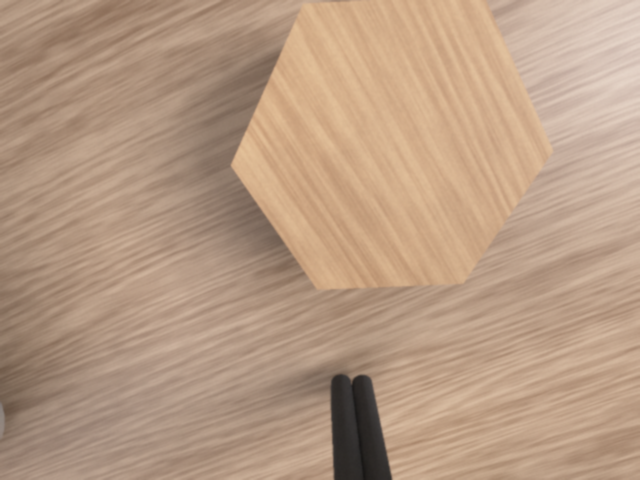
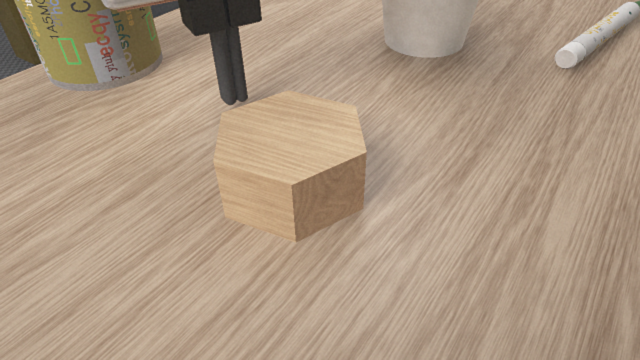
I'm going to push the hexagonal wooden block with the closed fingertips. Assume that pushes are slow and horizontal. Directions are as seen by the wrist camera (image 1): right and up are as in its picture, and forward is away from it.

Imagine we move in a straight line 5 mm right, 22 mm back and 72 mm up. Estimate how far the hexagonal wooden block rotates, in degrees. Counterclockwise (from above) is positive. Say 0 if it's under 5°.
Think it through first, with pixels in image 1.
The push goes from (350, 388) to (373, 161).
In image 1, it goes mostly up.
The center of mass is at (380, 152). Projected to the push's height, it's at (375, 150).
The push's line passes through the center of mass.
Pushing up, through the center of mass, slides it with almost no turn.
Answer: 0
